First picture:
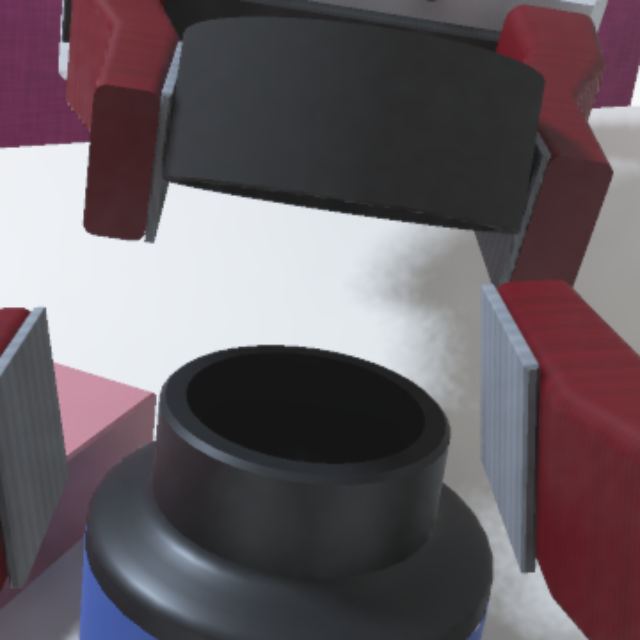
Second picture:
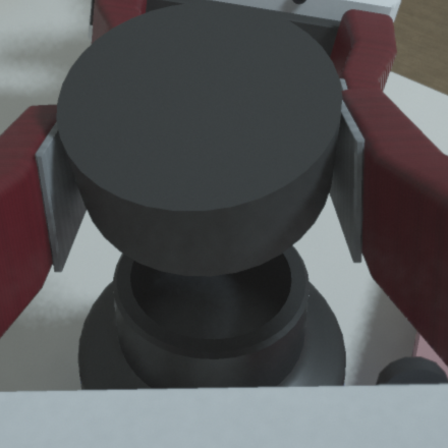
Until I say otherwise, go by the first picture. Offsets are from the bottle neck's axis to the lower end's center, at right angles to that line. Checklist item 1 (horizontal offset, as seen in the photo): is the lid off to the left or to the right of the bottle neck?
Right
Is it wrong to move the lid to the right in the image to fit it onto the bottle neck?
Yes
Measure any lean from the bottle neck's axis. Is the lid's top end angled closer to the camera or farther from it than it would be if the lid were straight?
It's angled farther from the camera.
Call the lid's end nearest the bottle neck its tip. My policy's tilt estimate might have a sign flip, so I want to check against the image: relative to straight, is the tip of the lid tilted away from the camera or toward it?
The tip is tilted toward the camera.
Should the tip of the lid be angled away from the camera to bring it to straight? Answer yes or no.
yes
